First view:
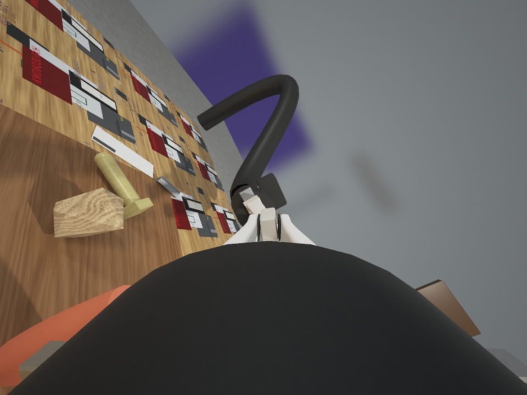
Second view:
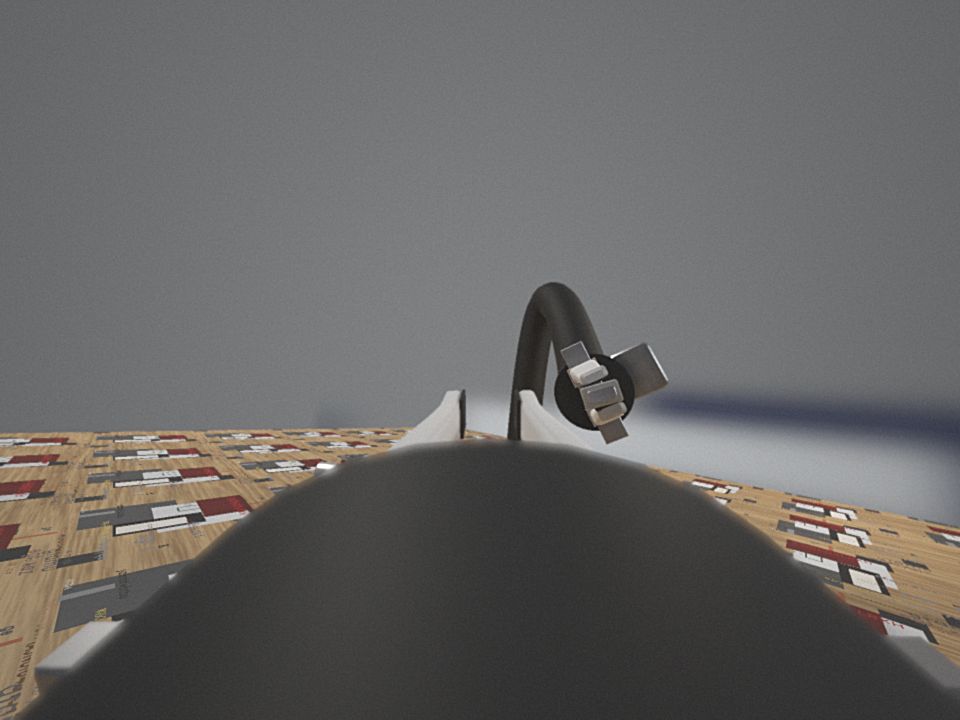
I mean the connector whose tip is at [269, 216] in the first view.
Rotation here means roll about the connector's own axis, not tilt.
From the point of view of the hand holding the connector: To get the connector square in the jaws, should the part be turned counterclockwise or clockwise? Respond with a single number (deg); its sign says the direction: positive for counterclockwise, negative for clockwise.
-8.4

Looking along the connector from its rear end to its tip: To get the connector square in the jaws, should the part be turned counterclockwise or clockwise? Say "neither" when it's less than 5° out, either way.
clockwise

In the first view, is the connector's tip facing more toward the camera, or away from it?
away
